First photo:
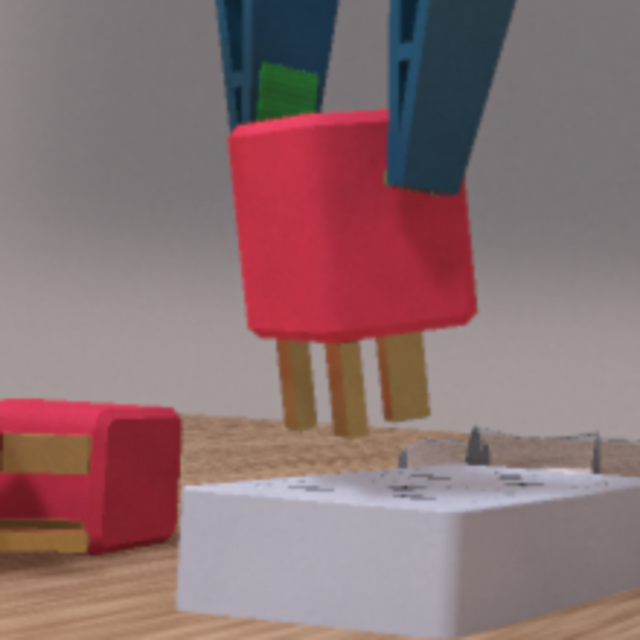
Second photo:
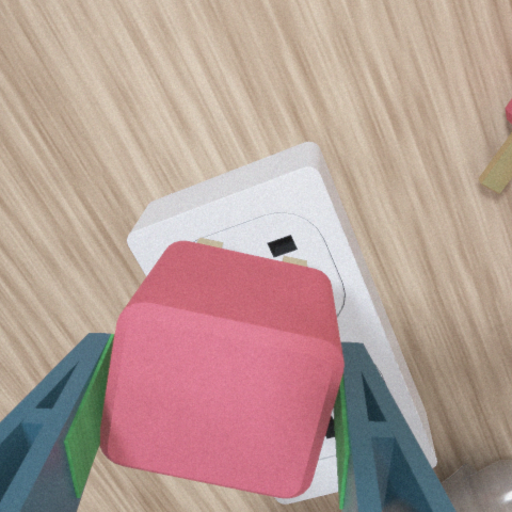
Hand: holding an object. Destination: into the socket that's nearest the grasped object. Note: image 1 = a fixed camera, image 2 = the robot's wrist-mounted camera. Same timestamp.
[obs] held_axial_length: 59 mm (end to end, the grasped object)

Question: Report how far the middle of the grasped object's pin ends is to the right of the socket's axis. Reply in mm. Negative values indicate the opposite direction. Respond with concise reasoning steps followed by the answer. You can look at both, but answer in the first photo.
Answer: Tip at (372,425), socket at (386,490)
Gap along the axis ≈ 12.6 mm
Pushed straight in, it lands at (368,492)
Its miss has a component of 18.2 px to the left
Scale that way ≈ 5.29 px/mm
Offset = 18.2 / 5.29 = 3.4 mm
Answer: -3.4

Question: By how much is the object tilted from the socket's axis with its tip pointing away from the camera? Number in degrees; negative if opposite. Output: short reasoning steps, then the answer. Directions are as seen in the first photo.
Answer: If it were straight, the object would be seen about 87° from end-on
It's seen about 83° from end-on
Its back end leans 87 - 83 = 4° nearer to the camera, so its tip points further from the camera
Answer: 4

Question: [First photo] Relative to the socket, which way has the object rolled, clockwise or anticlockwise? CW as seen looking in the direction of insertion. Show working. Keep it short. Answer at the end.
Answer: Across its tip, its midline runs from (316,435) to (425,416)
Matched to the socket, that would run from (341,436) to (400,416)
So it's rolled about 35° clockwise
Answer: clockwise

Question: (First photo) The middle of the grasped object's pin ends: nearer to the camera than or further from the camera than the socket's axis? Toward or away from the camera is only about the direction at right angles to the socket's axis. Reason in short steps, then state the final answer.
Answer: The first photo: tip at (372,425), socket at (386,490)
The second photo: tip at (244,288), socket at (259,286)
Let g be the gap along the axis, d the offset away from the first photo's camera, and s the offset to the right in the first photo
s ≈ -3.4 mm
In the first photo it looks 12.1 mm out along the axis: 1.0 g + 0.08 d = 12.1
In the second photo it looks -3.7 mm across the axis (right is positive): 0.87 d - 0.49 s = -3.7
Solving: g = 12.6 mm, d = -6.2 mm
Answer: nearer

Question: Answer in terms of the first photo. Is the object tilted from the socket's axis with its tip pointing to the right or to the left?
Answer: right

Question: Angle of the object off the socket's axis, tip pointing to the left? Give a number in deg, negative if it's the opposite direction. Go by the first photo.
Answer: -9
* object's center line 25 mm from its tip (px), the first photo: (358,294)
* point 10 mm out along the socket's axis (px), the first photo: (389,438)
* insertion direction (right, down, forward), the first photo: [-0.05, 1.00, -0.03]
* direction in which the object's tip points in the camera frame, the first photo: [0.09, 0.99, 0.08]
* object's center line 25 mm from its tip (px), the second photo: (235,329)
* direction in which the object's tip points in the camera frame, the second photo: [0.03, -0.29, 0.96]
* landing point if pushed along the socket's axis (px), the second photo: (249,266)

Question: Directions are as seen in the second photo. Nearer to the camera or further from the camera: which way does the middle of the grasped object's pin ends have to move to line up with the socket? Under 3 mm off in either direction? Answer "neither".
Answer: further
